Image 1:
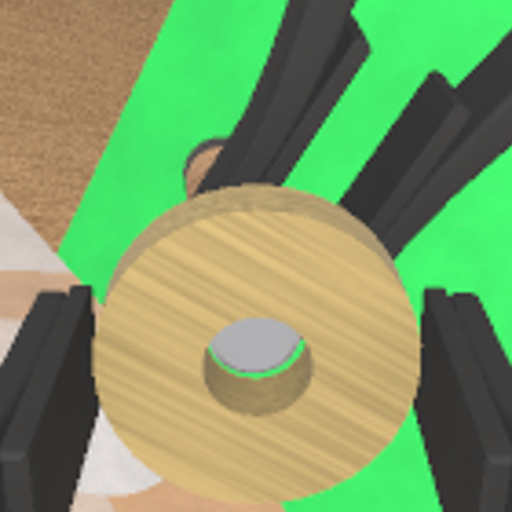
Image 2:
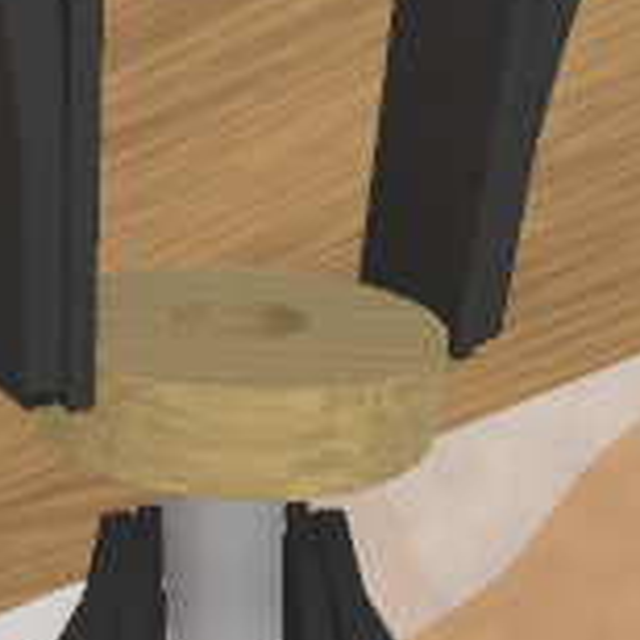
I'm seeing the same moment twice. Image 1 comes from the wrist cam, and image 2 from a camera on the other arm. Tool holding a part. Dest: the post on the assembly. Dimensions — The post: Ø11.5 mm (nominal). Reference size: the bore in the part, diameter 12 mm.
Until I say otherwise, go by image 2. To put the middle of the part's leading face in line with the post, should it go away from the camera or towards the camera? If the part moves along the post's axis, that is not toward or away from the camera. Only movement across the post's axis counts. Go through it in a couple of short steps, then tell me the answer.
Image 2: leading end at [234, 418], post at [222, 445]
Image 1: leading end at [255, 332], post at [255, 333]
Let g be the gap along the axis, d the offset away from image 2's camera, and s the offset to the right in image 2
s ≈ 1.1 mm
In image 2 it looks 2.3 mm out along the axis: 0.91 g + 0.42 d = 2.3
In image 1 it looks 0.1 mm across the axis (right is positive): -0.69 d - 0.73 s = 0.1
Solving: g = 3.1 mm, d = -1.3 mm
So: Away

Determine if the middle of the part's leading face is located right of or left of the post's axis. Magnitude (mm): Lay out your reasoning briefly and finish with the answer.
Leading end at [234, 418], post at [222, 445]
Gap along the axis ≈ 3.2 mm
Pushed straight on, it lands at [234, 451]
Its miss has a component of 12.1 px right
Scale that way ≈ 10.97 px/mm
Offset = 12.1 / 10.97 = 1.1 mm
So: 1.1 mm right

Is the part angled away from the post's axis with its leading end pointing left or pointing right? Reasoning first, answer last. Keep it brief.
Leading end at [234, 418]
10 mm back along its center line: [240, 307]
If it were straight, that would be at [233, 308]
The difference has a component of 6.7 px right
At about 11.76 px/mm, that's 6.7 / 11.76 = 0.6 mm
Its rear end leans asin(0.6 / 10) = 3° that way, so its leading end points left
So: Left

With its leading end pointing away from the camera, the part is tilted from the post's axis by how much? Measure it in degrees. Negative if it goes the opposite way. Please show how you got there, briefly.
If it were straight, the part would be seen about 67° from end-on
It's seen about 69° from end-on
Its rear end leans 69 - 67 = 2° away from the camera, so its leading end points towards the camera
So: -2
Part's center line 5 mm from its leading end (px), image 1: [256, 351]
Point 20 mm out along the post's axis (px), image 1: [273, 416]
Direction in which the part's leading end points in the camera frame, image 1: [-0.02, -0.45, 0.89]
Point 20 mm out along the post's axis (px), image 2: [219, 223]
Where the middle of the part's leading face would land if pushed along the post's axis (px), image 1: [253, 320]
